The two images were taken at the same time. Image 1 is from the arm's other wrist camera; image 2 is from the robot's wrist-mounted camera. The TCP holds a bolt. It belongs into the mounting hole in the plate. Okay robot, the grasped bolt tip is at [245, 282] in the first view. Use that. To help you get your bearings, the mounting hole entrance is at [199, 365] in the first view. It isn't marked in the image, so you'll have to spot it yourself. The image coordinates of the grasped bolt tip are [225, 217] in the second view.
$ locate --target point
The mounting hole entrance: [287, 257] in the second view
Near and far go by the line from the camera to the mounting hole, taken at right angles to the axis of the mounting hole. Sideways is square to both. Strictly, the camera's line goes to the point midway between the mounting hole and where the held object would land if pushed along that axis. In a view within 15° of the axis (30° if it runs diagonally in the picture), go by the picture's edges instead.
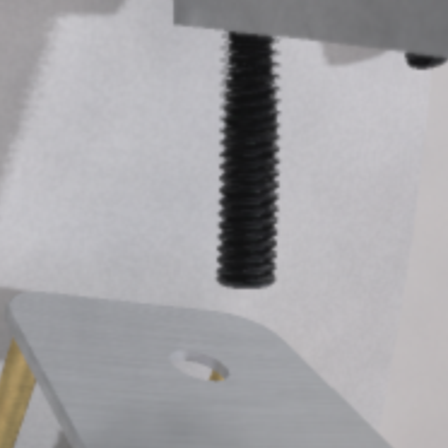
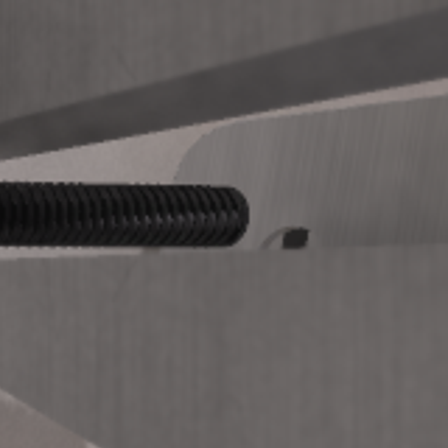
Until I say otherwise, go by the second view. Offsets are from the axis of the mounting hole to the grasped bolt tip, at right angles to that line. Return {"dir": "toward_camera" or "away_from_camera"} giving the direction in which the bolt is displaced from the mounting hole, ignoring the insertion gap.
{"dir": "away_from_camera"}
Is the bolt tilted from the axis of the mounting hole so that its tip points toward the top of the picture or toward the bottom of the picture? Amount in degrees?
15 degrees up
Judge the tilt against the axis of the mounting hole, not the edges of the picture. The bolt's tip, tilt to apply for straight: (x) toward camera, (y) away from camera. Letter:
y
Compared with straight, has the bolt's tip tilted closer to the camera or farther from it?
Closer to the camera.
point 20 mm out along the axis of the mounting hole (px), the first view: [249, 224]
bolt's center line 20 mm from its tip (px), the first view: [250, 126]
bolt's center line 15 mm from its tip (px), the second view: [119, 215]
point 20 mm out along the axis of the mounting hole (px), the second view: [180, 220]
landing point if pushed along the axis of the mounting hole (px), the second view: [289, 239]
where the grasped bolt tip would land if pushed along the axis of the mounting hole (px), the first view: [214, 366]
